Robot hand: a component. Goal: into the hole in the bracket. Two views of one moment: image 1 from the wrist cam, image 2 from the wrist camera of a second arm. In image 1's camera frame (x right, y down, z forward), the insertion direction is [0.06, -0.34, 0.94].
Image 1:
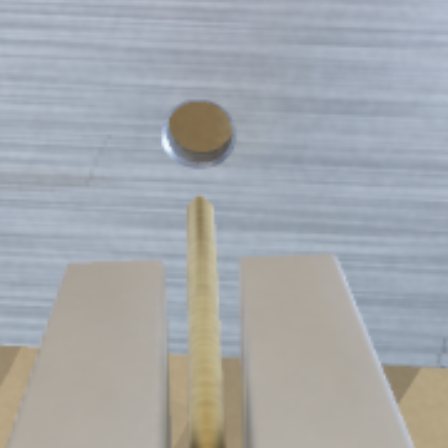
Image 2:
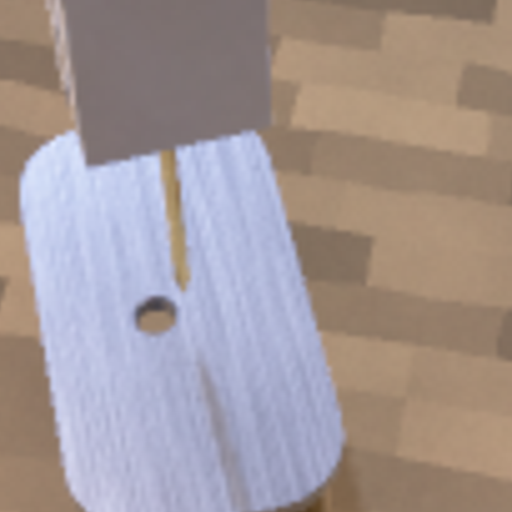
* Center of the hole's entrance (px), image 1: (198, 134)
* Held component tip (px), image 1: (199, 195)
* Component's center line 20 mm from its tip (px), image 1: (203, 317)
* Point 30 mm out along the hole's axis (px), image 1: (160, 321)
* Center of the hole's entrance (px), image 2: (155, 315)
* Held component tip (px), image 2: (183, 293)
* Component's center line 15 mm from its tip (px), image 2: (174, 209)
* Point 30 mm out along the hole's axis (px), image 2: (141, 160)
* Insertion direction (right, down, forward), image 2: [0.00, 0.68, 0.73]
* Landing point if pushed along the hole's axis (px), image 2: (184, 307)
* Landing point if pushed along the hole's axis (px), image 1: (202, 179)
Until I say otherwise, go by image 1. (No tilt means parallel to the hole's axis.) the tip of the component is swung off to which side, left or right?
left
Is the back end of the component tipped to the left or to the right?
right
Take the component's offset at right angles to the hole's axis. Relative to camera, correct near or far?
Near
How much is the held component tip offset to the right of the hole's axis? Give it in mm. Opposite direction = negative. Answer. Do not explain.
0.9
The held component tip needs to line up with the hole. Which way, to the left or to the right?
Left
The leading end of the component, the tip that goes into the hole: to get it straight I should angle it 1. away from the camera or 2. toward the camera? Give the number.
2
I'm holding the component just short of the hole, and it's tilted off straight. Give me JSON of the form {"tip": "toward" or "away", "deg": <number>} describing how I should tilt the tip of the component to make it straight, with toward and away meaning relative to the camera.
{"tip": "toward", "deg": 2}
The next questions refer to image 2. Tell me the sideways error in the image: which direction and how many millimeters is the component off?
Right, 3.6 mm
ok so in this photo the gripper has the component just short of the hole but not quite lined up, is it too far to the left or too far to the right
too far to the right
